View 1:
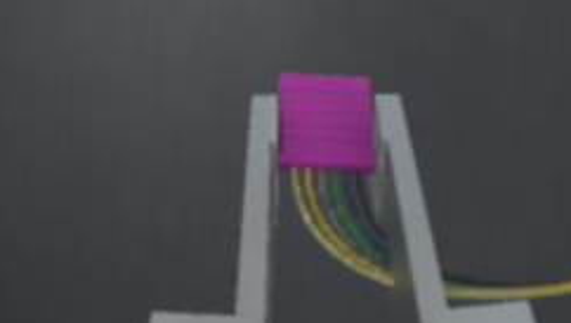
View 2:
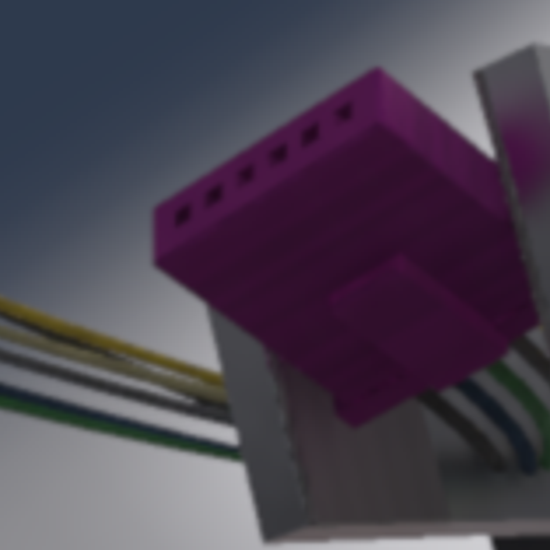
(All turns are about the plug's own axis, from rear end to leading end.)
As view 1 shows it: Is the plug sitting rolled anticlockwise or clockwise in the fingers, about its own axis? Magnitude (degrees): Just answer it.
clockwise, 9°
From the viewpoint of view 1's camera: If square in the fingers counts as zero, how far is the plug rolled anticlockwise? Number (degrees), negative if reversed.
-9
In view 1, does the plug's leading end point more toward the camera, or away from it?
away
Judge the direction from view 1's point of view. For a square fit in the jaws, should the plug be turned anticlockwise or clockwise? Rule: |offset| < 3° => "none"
anticlockwise
